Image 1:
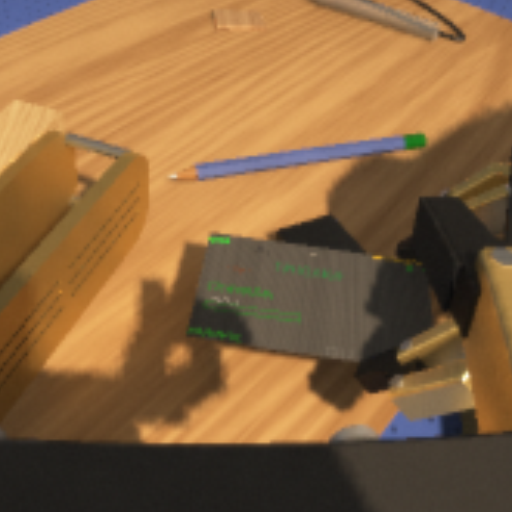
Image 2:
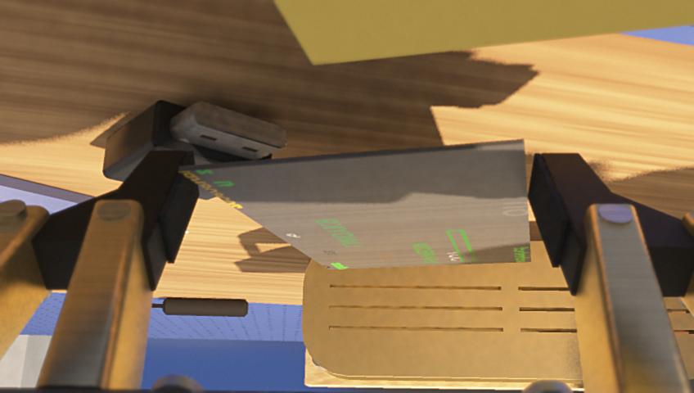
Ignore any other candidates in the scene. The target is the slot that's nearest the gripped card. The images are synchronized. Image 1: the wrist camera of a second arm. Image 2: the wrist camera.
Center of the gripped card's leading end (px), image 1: [199, 280]
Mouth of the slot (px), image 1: [108, 249]
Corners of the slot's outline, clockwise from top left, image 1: [138, 209], [138, 211], [73, 294], [73, 292]
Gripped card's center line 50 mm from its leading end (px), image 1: [336, 300]
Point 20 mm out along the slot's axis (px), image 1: [155, 265]
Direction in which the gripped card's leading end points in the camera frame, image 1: [-0.98, -0.14, 0.15]
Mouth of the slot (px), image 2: [415, 287]
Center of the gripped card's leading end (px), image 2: [426, 264]
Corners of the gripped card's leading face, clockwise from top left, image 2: [333, 266], [525, 258], [525, 262], [333, 269]
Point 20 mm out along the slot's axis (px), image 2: [420, 275]
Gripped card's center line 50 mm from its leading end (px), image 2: [388, 216]
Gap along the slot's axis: 37.4 mm
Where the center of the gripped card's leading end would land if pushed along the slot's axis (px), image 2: [415, 287]
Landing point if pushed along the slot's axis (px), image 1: [107, 249]

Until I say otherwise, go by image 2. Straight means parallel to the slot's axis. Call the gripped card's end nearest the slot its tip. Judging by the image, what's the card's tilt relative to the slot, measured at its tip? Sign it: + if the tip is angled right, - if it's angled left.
14°

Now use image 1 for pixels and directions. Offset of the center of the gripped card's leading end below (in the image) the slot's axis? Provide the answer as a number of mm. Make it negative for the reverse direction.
0.0
